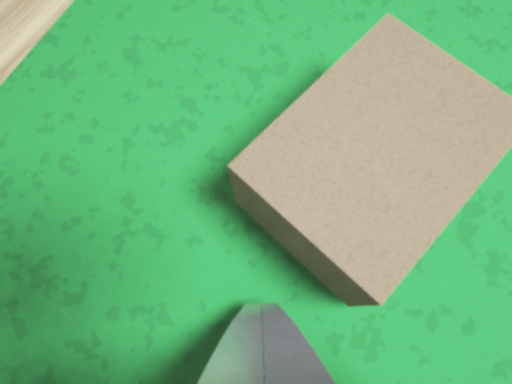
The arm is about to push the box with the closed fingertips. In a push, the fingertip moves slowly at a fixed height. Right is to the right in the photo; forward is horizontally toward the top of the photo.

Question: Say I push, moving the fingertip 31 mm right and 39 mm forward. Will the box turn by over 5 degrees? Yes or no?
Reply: No

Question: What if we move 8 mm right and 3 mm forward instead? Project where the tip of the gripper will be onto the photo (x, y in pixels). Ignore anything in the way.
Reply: (281, 298)

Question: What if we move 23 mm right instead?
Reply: (319, 308)
